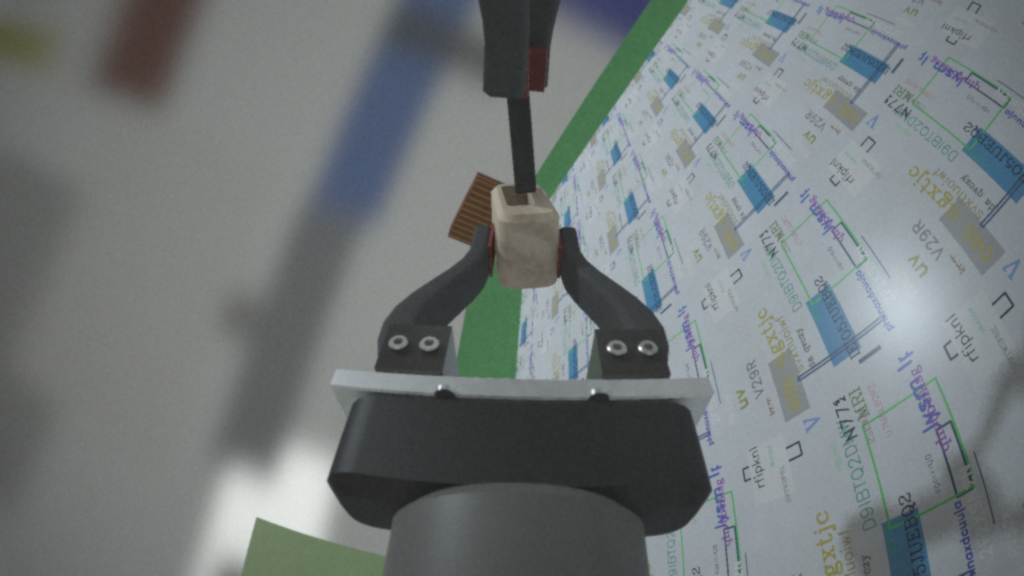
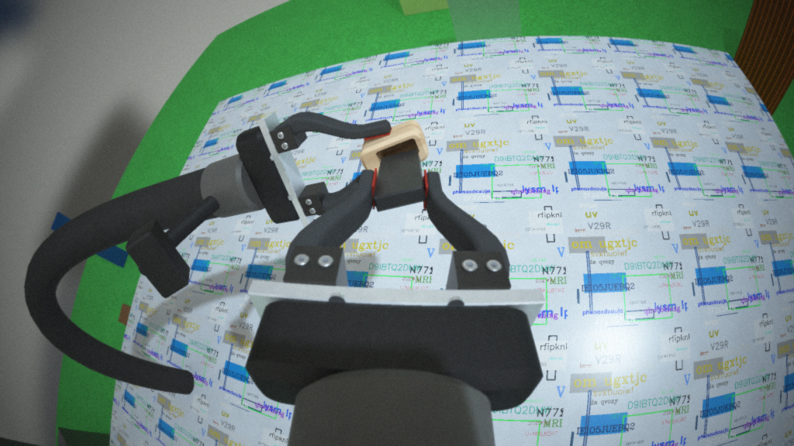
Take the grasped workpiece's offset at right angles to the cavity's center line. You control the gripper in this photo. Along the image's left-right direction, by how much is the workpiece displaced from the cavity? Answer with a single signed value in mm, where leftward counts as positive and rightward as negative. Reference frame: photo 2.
-2 mm
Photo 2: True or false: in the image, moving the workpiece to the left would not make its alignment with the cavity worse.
True
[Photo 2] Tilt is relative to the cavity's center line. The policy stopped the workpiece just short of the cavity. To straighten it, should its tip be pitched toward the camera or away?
Its tip should be pitched toward the camera.
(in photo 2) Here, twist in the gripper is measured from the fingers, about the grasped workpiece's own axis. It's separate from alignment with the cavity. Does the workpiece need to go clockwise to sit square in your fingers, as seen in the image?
Yes
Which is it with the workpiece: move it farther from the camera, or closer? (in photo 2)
Move it closer to the camera, 3 mm.
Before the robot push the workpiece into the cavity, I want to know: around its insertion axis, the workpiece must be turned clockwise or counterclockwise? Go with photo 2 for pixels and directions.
Counterclockwise
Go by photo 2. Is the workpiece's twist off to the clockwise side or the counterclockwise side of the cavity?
clockwise
